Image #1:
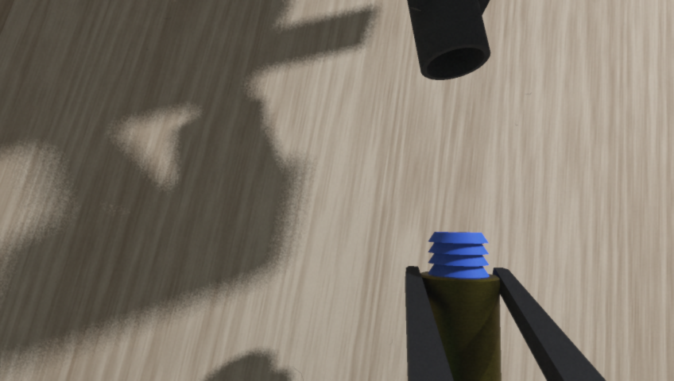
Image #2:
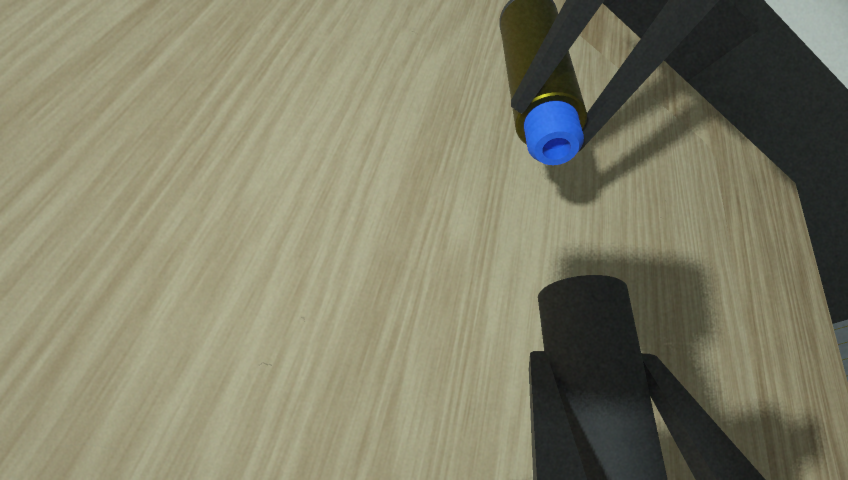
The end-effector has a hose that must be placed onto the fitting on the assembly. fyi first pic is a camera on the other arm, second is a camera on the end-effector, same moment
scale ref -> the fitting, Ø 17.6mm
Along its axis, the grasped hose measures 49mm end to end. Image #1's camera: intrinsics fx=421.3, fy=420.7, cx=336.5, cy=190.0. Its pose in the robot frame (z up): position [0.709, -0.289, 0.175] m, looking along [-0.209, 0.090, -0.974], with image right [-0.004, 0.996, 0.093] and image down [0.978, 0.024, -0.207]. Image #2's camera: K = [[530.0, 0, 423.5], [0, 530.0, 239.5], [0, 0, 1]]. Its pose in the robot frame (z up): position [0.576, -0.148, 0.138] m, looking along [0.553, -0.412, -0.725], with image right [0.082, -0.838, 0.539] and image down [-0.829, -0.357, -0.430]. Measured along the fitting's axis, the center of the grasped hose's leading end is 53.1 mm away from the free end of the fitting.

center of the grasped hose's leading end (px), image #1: (455, 63)
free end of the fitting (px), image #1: (457, 232)
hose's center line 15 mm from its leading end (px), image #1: (446, 22)
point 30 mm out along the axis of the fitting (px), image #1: (456, 134)
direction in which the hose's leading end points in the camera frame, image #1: [0.13, 0.97, -0.22]
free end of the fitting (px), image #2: (556, 148)
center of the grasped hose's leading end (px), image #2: (581, 292)
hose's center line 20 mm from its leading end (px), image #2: (594, 371)
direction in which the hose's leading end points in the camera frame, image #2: [-0.01, -0.88, 0.47]
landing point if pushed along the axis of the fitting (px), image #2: (552, 151)
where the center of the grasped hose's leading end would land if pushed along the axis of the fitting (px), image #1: (456, 232)
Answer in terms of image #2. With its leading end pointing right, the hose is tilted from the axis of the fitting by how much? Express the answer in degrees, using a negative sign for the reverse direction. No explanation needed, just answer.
2
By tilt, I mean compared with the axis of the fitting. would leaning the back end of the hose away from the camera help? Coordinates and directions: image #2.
no
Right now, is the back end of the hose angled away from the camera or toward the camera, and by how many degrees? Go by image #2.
Away from the camera, 11 degrees
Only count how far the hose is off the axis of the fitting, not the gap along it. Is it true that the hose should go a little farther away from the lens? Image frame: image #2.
No
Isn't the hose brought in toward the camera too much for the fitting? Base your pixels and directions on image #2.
No
